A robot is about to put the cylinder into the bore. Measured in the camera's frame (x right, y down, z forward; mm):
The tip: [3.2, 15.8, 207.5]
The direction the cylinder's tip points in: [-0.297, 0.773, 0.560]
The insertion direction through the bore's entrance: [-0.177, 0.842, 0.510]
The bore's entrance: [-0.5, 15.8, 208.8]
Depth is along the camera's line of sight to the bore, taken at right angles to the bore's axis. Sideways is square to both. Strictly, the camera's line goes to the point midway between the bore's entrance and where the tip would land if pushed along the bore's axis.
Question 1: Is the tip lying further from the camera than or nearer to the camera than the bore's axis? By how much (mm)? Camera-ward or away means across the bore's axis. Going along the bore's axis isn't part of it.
Nearer, 0.6 mm
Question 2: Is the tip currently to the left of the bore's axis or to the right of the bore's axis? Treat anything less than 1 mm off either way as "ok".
Right
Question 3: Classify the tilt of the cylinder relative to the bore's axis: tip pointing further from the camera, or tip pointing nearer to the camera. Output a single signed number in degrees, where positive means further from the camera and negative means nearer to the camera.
4
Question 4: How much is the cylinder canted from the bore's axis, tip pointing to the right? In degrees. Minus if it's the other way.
-8
